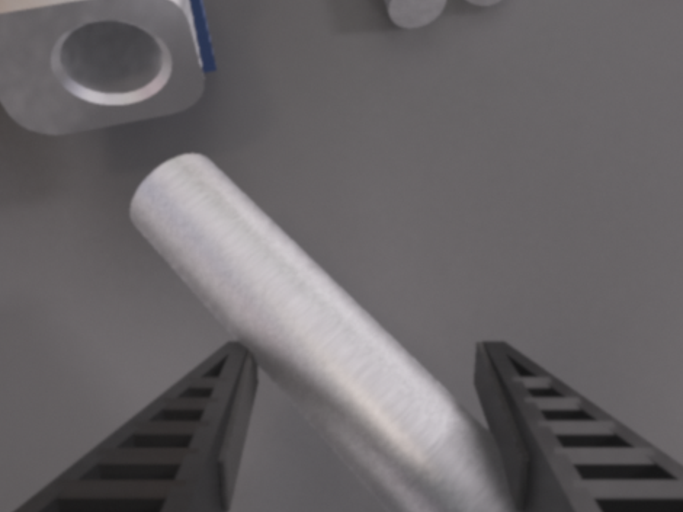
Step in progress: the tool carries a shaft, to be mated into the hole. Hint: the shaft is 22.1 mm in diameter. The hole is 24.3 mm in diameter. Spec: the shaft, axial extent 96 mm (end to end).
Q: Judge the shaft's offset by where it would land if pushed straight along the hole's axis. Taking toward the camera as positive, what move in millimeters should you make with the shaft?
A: 4 mm
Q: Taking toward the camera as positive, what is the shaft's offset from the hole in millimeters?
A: -4 mm
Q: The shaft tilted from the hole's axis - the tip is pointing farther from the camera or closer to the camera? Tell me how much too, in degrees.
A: farther, 6.1 deg
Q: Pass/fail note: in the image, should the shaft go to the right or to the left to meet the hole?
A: To the left
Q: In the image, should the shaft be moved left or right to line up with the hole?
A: Left
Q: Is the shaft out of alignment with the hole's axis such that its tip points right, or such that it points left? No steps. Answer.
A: left
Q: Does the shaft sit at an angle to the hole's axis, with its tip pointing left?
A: yes
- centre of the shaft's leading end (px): (173, 193)
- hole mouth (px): (113, 65)
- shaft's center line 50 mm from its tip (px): (322, 349)
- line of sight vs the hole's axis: 42.9 deg
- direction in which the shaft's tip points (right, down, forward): [-0.69, -0.61, 0.40]
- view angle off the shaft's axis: 55.1 deg
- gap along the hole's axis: 38 mm
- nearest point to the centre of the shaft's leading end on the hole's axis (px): (123, 188)
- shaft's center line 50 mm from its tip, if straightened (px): (203, 412)
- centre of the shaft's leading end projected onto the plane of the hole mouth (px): (157, 74)
